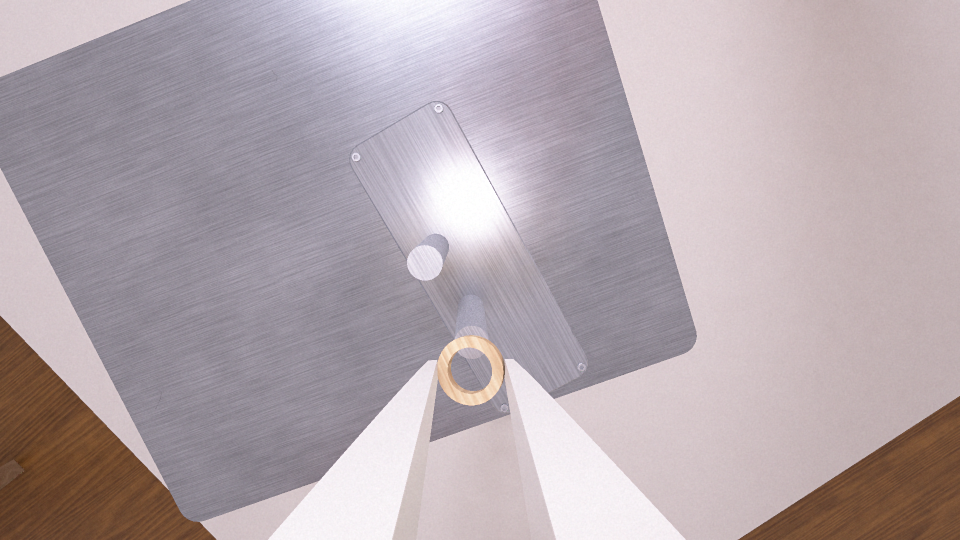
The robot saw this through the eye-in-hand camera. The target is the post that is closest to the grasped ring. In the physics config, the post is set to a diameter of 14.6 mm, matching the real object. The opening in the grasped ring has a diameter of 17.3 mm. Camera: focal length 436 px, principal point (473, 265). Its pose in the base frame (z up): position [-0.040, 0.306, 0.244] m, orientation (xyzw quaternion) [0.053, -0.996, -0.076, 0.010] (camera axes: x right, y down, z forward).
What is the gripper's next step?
Swing the grasped ring's tail end 13° to the right and 12° away from the viewer, pivoting on its leading end. Shift the grasped ring 5 mm toward the viewer. Then push it straight on.

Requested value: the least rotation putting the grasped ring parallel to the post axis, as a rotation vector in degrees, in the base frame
[-10, -15, 0]

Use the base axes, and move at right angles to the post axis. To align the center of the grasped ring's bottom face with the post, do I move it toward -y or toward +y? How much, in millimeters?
-y, 5 mm

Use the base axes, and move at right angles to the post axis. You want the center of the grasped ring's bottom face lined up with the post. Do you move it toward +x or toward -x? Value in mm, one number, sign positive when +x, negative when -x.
1

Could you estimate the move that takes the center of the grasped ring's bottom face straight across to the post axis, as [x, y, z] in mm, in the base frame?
[0.7, -5.1, 0.0]
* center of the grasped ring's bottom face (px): (472, 368)
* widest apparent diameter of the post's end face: 35 px
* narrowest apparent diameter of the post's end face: 33 px
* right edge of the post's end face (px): (488, 342)
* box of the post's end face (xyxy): [454, 325, 488, 358]
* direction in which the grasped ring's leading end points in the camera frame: [0.22, 0.05, 0.97]
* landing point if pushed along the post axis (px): (472, 354)
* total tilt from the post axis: 18°
